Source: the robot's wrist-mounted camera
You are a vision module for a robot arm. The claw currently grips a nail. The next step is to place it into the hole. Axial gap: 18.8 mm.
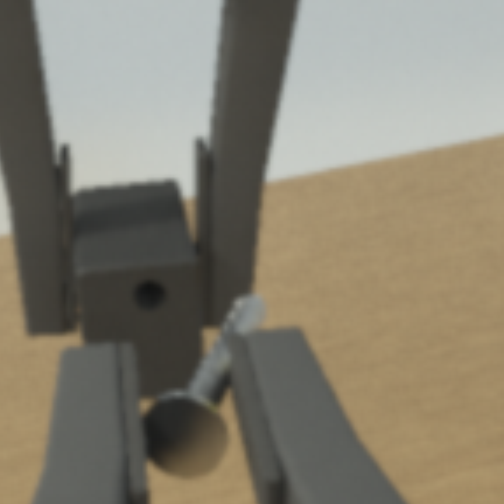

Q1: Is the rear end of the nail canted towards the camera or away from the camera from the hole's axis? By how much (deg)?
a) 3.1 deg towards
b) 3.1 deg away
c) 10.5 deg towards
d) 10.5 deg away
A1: c
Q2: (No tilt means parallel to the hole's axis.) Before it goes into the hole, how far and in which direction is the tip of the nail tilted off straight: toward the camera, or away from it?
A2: 10.5° away from the camera
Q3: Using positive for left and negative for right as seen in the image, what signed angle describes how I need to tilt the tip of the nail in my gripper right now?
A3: 15.3°
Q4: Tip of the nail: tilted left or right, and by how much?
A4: Right by 15.3°
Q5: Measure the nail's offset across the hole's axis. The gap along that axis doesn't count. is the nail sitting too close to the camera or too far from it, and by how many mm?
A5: too close to the camera, 4.1 mm
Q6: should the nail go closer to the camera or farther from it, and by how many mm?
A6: farther from the camera, 4.1 mm
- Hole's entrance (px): (149, 295)
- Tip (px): (258, 297)
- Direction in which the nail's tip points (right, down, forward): [0.31, -0.30, 0.90]
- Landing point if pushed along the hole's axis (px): (244, 253)
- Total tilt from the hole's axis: 18.4 deg
